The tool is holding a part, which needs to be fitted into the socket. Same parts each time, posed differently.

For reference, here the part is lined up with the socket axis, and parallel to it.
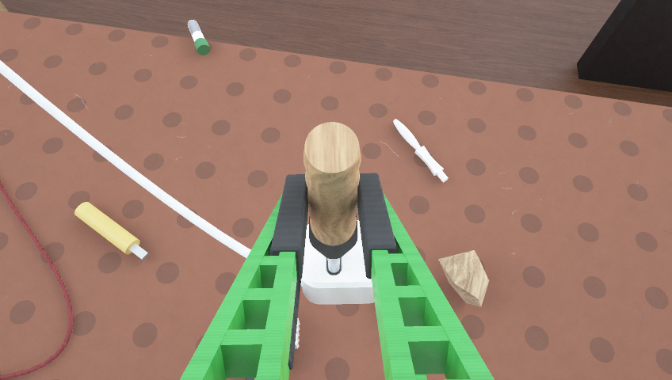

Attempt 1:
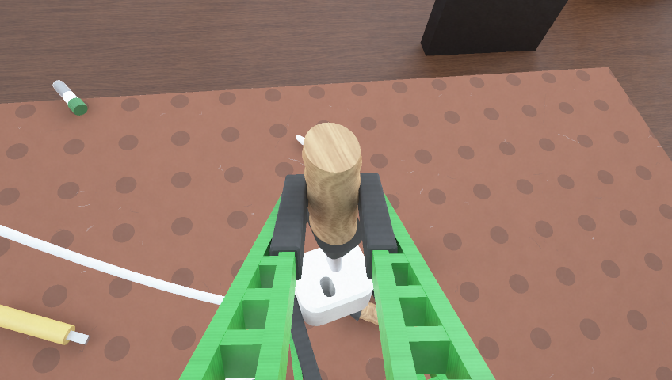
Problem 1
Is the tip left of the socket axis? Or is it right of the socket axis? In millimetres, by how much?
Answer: Right, 1.3 mm
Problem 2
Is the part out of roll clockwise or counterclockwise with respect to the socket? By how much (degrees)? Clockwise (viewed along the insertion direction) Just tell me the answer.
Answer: Counterclockwise, 1 deg
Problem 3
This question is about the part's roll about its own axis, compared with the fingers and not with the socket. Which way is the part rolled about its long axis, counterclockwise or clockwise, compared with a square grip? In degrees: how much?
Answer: Counterclockwise, 22 deg
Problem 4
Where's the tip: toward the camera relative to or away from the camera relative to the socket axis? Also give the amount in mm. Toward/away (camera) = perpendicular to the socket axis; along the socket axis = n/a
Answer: Toward, 1.8 mm
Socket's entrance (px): (327, 286)
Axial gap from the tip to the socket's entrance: 24.5 mm

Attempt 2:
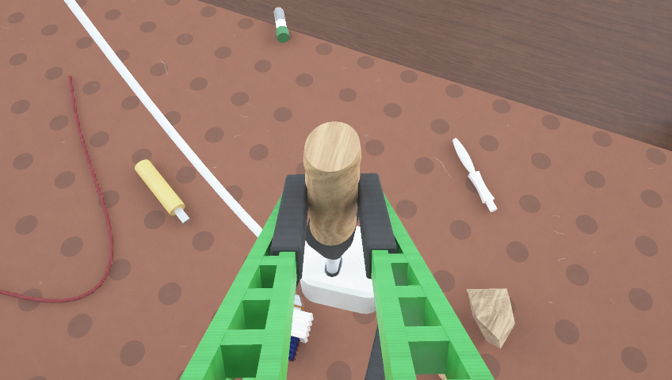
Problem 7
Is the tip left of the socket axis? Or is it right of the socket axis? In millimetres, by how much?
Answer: Right, 0.1 mm
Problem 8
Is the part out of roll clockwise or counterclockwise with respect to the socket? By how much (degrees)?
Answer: 0 deg
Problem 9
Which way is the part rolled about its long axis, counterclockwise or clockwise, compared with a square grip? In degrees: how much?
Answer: Clockwise, 14 deg
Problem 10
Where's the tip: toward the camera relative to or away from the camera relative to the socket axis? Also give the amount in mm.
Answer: Away, 0.3 mm
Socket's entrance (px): (333, 264)
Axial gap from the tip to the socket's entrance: 0.2 mm

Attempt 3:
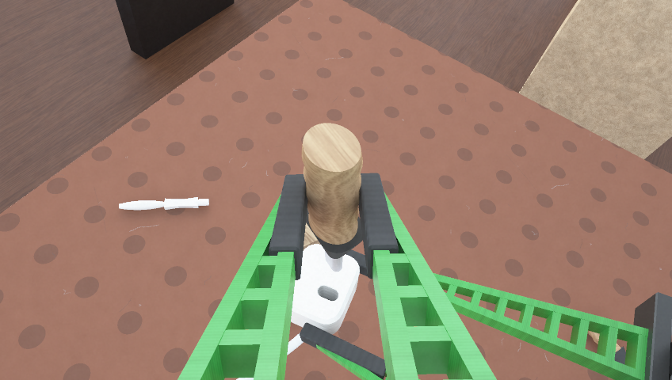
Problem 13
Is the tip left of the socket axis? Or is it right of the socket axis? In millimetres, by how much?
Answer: Right, 1.4 mm
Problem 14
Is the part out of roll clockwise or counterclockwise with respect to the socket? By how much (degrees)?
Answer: Clockwise, 34 deg
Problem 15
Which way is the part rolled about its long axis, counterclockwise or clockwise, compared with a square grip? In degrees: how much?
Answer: Counterclockwise, 31 deg
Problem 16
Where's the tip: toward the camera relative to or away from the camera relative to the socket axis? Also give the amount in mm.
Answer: Toward, 0.5 mm
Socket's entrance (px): (328, 292)
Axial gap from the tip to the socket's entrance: 29.0 mm

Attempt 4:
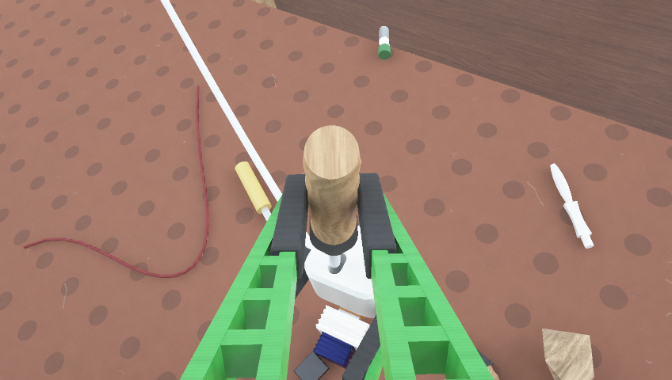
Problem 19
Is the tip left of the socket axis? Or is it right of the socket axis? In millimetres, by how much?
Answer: Left, 0.3 mm
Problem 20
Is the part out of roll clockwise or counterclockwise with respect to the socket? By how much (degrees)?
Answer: Counterclockwise, 28 deg
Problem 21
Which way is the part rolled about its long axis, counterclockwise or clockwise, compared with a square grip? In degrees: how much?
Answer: 0 deg
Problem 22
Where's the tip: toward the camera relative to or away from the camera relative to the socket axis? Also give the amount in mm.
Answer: Away, 0.2 mm
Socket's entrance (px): (337, 262)
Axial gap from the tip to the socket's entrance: 3.6 mm

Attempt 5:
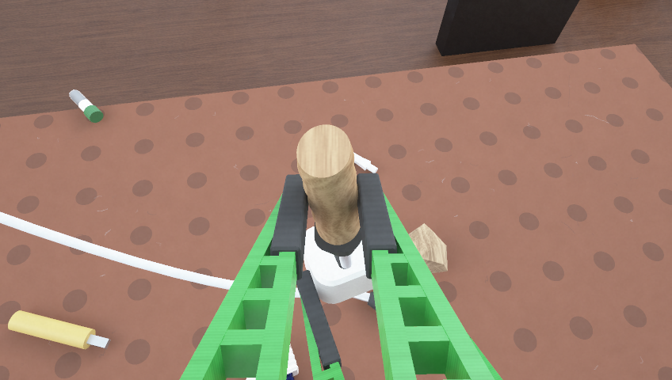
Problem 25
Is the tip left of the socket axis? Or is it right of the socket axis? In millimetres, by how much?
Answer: Right, 1.3 mm
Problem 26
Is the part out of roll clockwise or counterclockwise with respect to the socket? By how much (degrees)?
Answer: Clockwise, 22 deg
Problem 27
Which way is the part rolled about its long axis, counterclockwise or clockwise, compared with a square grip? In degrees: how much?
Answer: Clockwise, 1 deg
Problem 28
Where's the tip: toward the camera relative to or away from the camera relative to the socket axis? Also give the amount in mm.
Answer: Toward, 3.5 mm
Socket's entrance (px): (342, 258)
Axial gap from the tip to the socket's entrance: 6.2 mm

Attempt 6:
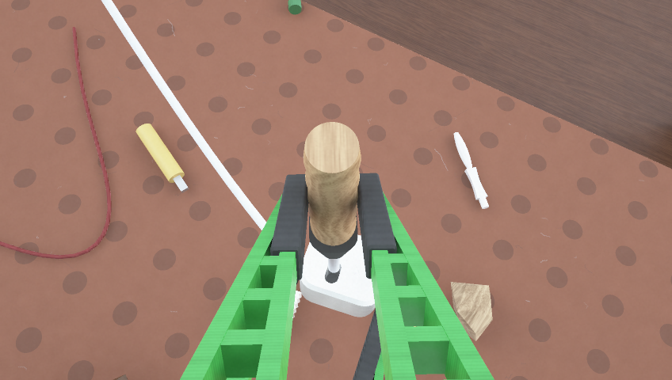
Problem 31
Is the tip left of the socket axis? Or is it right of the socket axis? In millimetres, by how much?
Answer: Left, 0.3 mm
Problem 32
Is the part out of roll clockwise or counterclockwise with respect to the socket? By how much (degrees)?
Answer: Counterclockwise, 18 deg
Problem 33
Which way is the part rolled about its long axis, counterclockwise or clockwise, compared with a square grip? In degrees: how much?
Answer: 0 deg
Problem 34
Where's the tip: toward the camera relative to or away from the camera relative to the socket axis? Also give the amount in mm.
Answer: Toward, 0.2 mm
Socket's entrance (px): (333, 271)
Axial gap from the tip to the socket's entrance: 9.4 mm

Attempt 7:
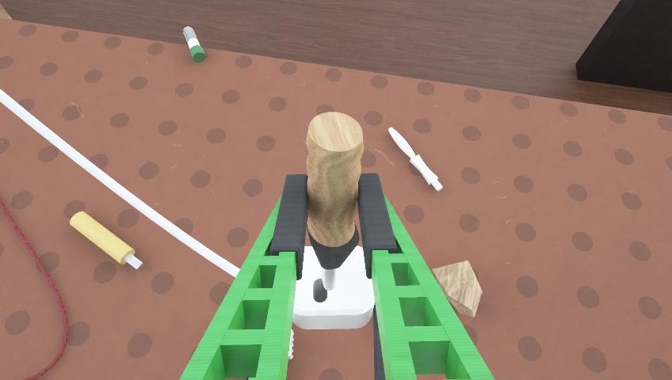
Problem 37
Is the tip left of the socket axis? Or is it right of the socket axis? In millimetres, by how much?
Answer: Right, 2.8 mm
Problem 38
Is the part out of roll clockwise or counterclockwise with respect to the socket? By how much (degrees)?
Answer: Counterclockwise, 12 deg
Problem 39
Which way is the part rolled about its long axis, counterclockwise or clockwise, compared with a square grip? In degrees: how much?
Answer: Counterclockwise, 12 deg
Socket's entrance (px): (320, 290)
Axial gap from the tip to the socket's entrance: 7.7 mm
